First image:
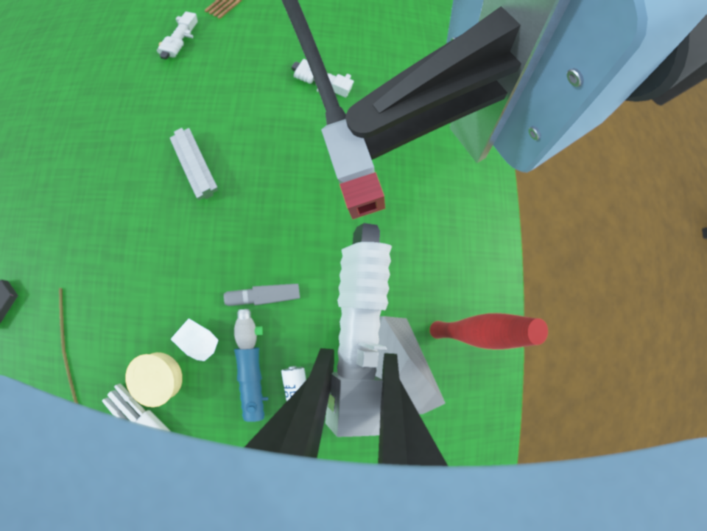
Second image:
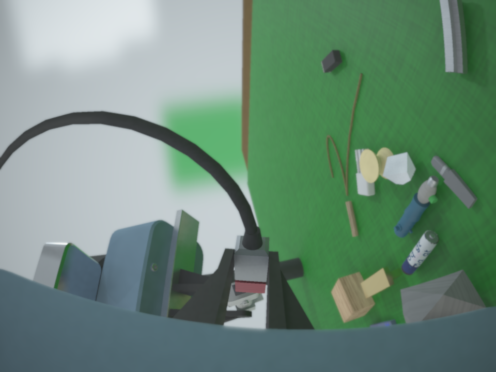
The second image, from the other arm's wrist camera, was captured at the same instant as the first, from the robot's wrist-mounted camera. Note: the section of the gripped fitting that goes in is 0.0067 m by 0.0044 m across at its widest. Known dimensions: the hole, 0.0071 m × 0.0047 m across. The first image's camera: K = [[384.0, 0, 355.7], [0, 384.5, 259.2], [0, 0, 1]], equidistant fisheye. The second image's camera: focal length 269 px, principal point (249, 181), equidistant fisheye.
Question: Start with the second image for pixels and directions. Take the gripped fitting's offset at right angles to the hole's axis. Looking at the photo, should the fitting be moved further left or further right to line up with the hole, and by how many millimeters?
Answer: Further right, 4 mm
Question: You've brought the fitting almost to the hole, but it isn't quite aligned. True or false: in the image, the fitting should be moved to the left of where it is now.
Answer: False
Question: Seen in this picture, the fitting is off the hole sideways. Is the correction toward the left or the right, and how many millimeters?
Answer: Toward the right, 4 mm
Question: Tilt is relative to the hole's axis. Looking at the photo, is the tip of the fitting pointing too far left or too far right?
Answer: It's pointing too far left.
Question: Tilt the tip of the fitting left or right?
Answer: Right
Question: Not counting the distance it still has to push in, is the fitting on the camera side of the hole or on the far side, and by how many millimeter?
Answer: On the far side, 2 mm.
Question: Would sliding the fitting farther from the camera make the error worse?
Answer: Yes
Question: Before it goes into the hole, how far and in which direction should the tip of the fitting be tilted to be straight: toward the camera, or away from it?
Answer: 21.8° away from the camera
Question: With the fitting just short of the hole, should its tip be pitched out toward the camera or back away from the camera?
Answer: Back away from the camera
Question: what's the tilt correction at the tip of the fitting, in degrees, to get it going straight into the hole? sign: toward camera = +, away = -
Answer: -21.8°
